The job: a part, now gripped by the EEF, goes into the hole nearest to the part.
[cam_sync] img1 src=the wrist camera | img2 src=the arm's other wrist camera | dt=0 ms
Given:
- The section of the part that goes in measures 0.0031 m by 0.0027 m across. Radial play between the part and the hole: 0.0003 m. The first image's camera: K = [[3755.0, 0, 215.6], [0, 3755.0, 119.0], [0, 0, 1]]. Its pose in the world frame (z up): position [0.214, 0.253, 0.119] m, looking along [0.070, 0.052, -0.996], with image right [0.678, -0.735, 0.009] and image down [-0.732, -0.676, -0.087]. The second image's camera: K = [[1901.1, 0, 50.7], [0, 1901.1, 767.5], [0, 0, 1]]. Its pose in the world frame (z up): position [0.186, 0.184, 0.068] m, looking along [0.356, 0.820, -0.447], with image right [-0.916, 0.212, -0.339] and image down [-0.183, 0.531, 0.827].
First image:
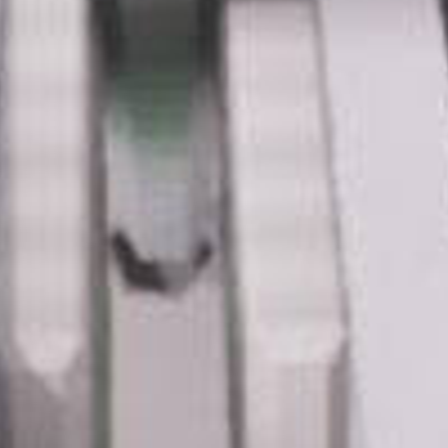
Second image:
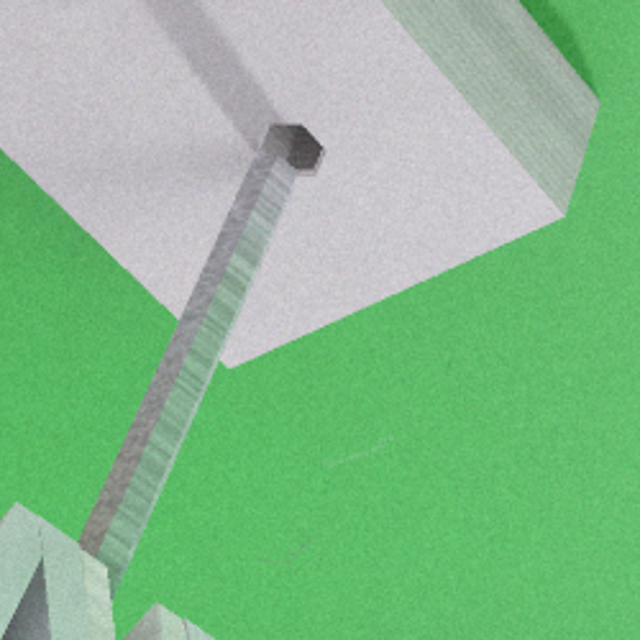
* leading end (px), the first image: [164, 223]
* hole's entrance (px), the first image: [162, 245]
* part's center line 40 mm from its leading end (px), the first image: [159, 43]
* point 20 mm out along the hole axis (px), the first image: [158, 210]
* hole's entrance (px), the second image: [290, 150]
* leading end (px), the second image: [275, 171]
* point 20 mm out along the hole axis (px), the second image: [184, 407]
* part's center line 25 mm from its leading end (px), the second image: [122, 509]
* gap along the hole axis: 1 mm
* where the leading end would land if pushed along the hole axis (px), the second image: [281, 156]
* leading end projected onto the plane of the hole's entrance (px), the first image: [164, 225]

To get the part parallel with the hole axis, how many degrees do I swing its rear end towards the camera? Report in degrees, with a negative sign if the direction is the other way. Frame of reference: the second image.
3

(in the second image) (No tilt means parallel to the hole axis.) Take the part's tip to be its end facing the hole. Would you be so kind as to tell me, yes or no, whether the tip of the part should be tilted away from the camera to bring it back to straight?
Yes

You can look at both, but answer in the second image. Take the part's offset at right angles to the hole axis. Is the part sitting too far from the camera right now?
Yes

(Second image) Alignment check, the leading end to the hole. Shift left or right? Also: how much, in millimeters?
0 mm

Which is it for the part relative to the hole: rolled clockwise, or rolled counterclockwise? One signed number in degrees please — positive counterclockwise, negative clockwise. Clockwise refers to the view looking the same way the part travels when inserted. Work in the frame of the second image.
9

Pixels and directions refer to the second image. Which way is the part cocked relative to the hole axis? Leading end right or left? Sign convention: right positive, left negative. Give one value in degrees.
1

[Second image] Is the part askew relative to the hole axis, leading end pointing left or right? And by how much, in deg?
right, 1°

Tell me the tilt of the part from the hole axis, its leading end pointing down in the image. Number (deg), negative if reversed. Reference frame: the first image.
3

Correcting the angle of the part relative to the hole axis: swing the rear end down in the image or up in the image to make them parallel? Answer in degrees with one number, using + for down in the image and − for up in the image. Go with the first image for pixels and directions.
3

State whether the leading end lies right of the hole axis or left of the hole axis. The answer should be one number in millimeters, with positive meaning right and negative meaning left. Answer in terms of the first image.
0

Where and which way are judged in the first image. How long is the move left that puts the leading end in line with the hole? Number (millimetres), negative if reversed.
0
